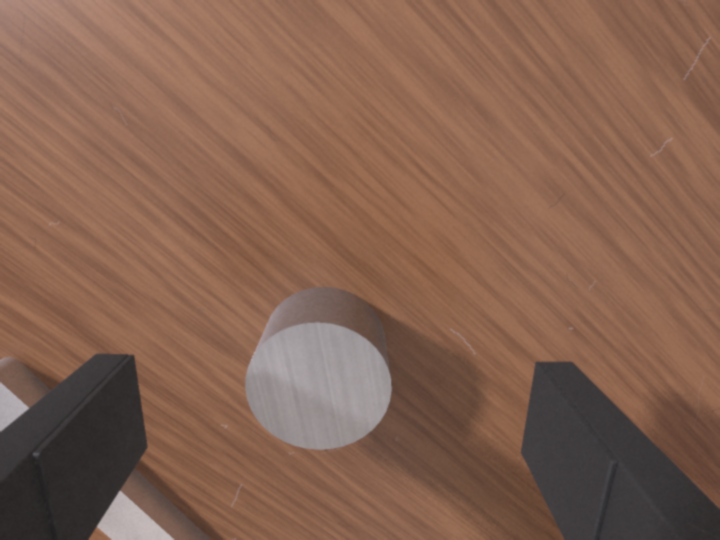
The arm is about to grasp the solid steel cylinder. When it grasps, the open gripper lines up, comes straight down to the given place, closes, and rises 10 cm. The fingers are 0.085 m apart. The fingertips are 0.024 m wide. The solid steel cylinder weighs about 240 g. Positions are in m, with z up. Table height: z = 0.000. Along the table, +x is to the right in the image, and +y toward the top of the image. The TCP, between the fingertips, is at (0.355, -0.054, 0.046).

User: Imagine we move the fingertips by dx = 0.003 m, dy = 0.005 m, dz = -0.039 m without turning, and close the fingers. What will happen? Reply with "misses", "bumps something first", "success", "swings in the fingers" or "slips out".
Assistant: success
